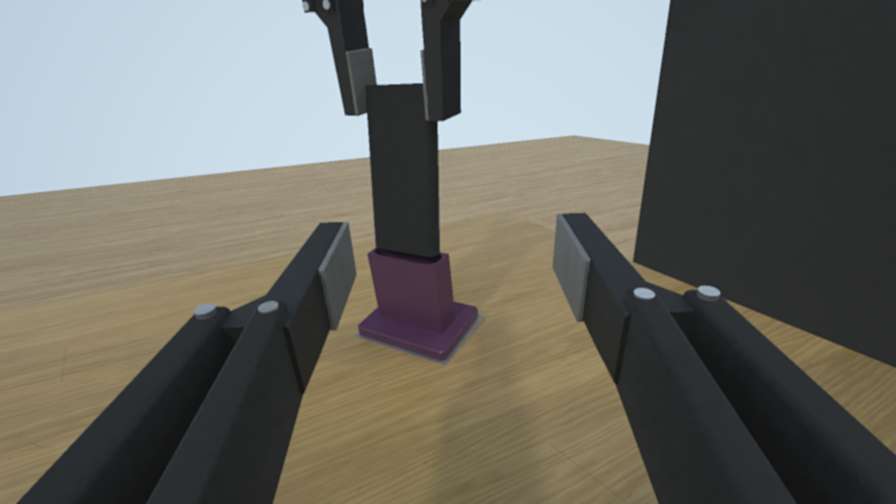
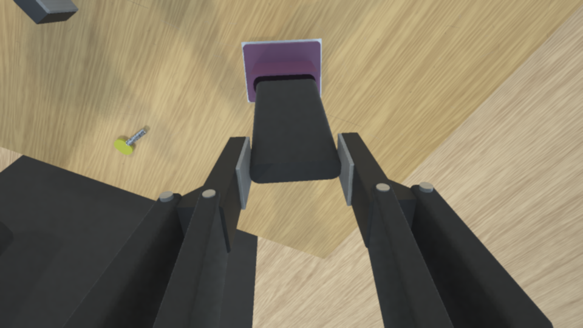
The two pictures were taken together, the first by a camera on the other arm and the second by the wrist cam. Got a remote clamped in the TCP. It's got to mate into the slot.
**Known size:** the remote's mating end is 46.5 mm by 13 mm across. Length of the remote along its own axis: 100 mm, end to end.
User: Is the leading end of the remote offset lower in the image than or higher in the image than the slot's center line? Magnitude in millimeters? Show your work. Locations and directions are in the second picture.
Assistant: Leading end at (286, 88), slot at (284, 84)
Gap along the axis ≈ 2.0 mm
Pushed straight in, it lands at (286, 87)
Its miss has a component of 2.6 px toward the bottom of the picture
Scale that way ≈ 1.29 px/mm
Offset = 2.6 / 1.29 = 2.0 mm
Answer: 2.0 mm lower
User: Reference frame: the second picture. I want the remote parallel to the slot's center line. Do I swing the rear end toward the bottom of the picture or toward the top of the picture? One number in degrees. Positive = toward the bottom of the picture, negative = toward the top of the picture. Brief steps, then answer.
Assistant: Leading end at (286, 88)
50 mm back along its center line: (290, 121)
If it were straight, that would be at (288, 107)
The difference has a component of 14.0 px toward the bottom of the picture
At about 1.52 px/mm, that's 14.0 / 1.52 = 9.2 mm
Its rear end leans asin(9.2 / 50) = 11° that way, so its leading end points toward the top of the picture
Answer: -11
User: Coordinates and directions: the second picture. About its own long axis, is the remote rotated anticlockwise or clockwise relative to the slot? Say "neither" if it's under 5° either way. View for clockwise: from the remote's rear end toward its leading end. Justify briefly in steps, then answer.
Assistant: Across its leading end, its midline runs from (256, 89) to (316, 86)
Matched to the slot, that would run from (256, 89) to (316, 86)
So it's rolled about 0°
Answer: neither
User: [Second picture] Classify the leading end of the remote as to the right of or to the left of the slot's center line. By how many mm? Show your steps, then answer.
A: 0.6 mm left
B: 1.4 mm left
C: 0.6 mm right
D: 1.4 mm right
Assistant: Leading end at (286, 88), slot at (284, 84)
Gap along the axis ≈ 2.0 mm
Pushed straight in, it lands at (286, 87)
Its miss has a component of 1.8 px to the right
Scale that way ≈ 1.28 px/mm
Offset = 1.8 / 1.28 = 1.4 mm
Answer: D
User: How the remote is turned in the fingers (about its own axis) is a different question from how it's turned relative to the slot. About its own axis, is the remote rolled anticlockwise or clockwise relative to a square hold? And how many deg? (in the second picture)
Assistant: 0°
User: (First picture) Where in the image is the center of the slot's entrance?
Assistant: (407, 253)
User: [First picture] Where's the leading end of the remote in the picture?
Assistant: (407, 249)
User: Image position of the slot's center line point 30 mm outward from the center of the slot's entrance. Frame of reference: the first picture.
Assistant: (400, 210)
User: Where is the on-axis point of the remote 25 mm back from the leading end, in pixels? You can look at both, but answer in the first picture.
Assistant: (405, 211)
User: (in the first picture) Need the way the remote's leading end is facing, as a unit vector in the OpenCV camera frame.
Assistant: [0.01, 0.95, 0.32]
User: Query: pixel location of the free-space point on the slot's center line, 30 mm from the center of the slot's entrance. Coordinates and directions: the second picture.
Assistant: (285, 95)
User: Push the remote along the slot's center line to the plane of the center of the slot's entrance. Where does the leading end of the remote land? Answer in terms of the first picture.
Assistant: (407, 251)
